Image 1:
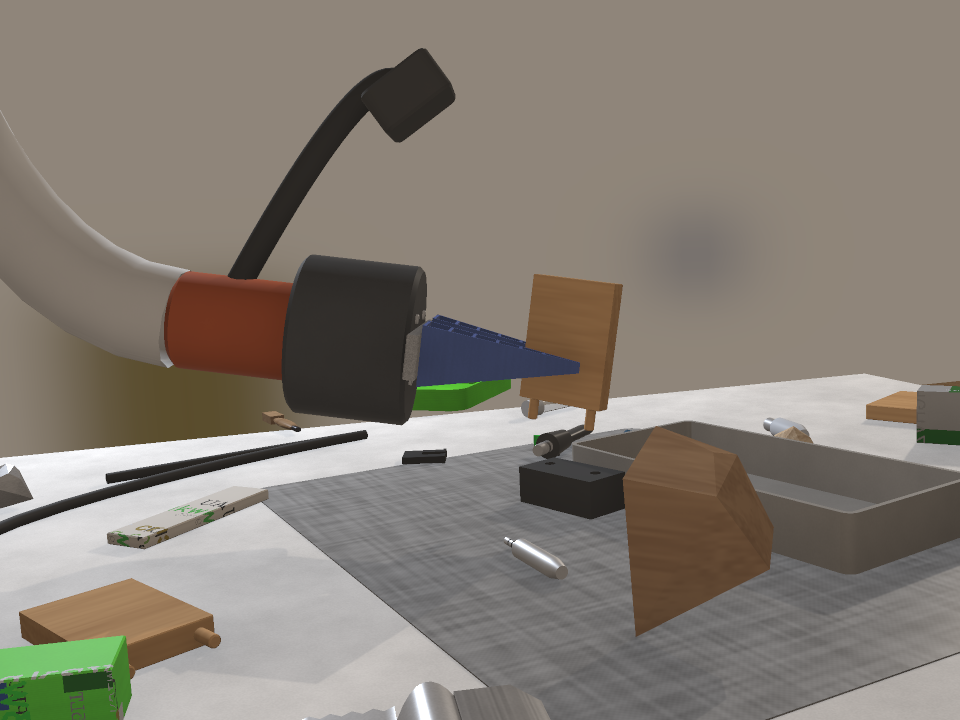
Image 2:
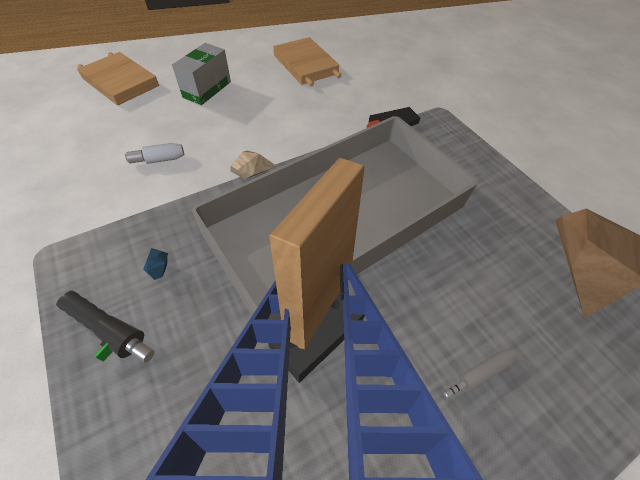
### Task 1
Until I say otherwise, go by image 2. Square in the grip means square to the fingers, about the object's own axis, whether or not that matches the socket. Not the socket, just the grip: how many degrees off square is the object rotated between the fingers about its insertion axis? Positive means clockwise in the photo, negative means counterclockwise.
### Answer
28°

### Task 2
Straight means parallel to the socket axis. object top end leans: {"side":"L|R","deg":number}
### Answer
{"side":"L","deg":2}

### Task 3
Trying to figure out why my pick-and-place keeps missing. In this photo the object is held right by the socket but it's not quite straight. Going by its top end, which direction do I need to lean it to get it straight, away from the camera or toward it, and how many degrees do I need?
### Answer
Toward the camera, 9°

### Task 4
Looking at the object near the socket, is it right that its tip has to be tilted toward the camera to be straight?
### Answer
No

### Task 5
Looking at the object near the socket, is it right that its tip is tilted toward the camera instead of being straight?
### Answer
Yes

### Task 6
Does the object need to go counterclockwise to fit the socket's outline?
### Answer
No

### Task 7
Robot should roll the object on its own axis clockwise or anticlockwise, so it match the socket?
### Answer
clockwise

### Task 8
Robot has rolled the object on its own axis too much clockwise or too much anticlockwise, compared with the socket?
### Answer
anticlockwise

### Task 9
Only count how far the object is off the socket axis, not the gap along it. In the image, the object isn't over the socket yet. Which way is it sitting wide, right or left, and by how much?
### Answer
Right, 2.5 mm

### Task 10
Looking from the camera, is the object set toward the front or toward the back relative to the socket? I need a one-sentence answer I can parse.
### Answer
It is set toward the front.
